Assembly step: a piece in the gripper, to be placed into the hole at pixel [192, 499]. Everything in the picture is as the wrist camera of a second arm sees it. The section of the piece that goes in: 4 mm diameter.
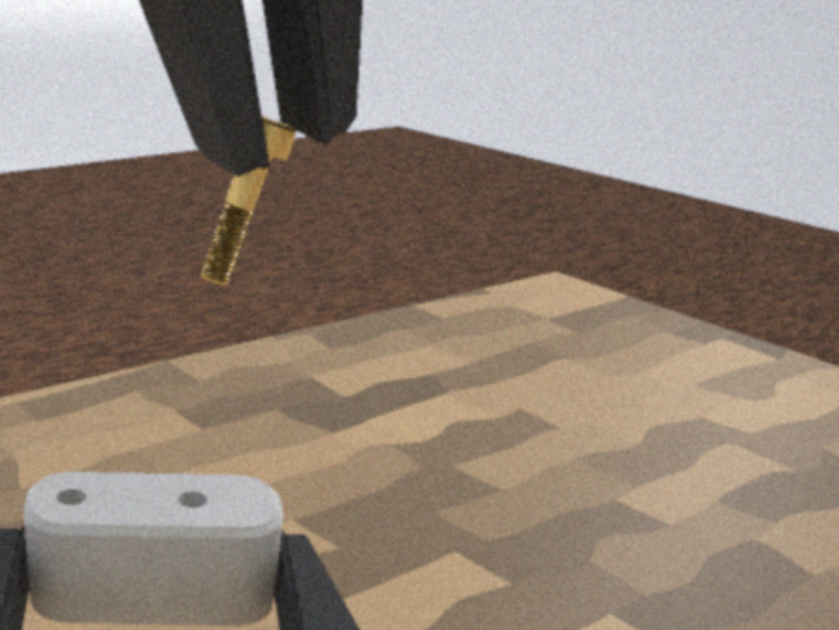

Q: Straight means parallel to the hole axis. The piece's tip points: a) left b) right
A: a

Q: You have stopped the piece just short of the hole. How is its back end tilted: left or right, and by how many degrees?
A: Right, 16°

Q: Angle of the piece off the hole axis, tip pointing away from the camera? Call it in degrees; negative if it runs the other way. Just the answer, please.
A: -9

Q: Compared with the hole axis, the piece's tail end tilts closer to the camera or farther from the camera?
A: farther

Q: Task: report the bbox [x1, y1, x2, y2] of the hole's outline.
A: [177, 491, 207, 507]

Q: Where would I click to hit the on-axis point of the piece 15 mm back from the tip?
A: [252, 167]

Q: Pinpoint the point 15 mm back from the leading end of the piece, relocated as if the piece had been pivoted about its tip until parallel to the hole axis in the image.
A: [220, 164]

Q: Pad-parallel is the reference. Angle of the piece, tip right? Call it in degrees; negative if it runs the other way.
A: -35

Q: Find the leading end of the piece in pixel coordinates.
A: [213, 279]

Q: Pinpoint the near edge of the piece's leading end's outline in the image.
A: [214, 283]

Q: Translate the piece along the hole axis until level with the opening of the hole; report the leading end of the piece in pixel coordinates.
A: [200, 523]

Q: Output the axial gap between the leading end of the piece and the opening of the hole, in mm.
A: 40.1

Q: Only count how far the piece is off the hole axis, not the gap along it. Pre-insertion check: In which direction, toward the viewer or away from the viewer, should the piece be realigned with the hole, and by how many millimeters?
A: Away from the viewer, 7.1 mm

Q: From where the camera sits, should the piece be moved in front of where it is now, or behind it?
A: behind

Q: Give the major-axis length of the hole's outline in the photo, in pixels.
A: 30

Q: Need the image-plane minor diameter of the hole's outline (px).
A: 16

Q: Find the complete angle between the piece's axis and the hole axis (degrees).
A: 18
